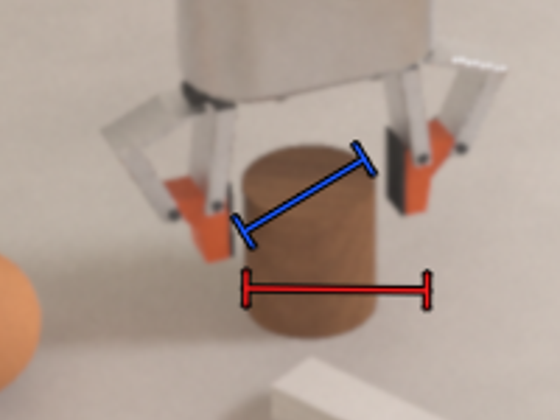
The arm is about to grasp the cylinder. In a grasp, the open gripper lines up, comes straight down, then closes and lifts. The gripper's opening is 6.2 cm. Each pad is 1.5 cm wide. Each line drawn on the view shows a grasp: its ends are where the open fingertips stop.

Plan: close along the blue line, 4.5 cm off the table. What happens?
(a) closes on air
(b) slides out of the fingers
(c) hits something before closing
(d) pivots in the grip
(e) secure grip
e
